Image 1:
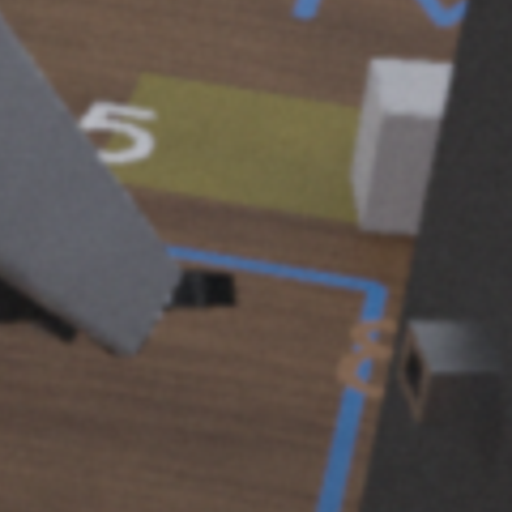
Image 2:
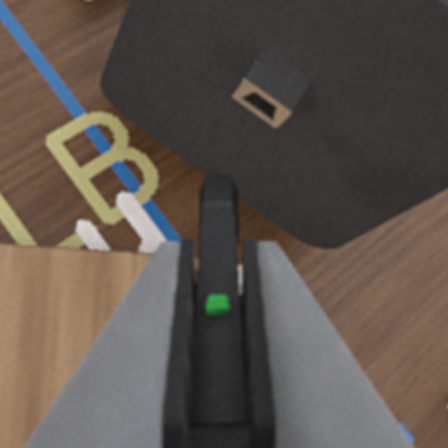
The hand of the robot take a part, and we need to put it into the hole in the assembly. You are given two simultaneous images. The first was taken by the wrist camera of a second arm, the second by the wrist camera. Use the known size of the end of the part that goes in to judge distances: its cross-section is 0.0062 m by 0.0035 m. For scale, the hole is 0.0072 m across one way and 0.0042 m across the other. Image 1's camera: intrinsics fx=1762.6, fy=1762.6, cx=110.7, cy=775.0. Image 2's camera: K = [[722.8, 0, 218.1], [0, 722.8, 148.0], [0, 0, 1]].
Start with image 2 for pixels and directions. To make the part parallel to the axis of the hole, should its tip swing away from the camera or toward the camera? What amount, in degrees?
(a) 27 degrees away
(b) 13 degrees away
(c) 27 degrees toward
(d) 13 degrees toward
d
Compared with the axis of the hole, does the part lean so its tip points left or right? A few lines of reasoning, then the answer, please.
Tip at (218, 180)
30 mm back along its center line: (218, 367)
If it were straight, that would be at (111, 344)
The difference has a component of 100.2 px right
At about 7.45 px/mm, that's 100.2 / 7.45 = 13.4 mm
Its rear end leans asin(13.4 / 30) = 27° that way, so its tip points left
Final answer: Left
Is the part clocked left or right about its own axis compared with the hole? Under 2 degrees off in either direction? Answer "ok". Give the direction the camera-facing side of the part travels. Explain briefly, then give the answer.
Across its tip, its midline runs from (201, 180) to (235, 180)
Matched to the hole, that would run from (202, 176) to (234, 184)
So it's rolled about 24° left
Final answer: Left
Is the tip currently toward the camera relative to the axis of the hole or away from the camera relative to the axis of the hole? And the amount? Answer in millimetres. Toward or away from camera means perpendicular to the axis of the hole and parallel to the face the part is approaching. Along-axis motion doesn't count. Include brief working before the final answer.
Image 2: tip at (218, 180), hole at (261, 104)
Image 1: tip at (222, 287), hole at (413, 372)
Let g be the gap along the axis, d the offset away from image 2's camera, and s the offset to the right in image 2
s ≈ 1.0 mm
In image 2 it looks 13.6 mm out along the axis: 0.83 g + 0.56 d = 13.6
In image 1 it looks -9.2 mm across the axis (down is positive): 0.88 d + 0.47 s = -9.2
Solving: g = 23.8 mm, d = -11.0 mm
Final answer: 11.0 mm toward
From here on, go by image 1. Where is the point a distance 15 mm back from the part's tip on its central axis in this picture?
(113, 290)
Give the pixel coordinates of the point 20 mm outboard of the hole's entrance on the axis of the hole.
(243, 373)
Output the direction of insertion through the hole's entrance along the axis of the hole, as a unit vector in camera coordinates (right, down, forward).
[0.99, -0.04, 0.13]
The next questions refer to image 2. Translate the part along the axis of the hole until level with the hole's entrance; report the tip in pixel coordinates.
(285, 77)
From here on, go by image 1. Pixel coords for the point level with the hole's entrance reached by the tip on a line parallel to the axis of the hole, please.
(433, 287)
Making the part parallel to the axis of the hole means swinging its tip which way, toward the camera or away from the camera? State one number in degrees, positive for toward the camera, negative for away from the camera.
29
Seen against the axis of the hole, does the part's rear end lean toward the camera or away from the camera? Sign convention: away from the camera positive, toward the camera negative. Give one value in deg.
-29
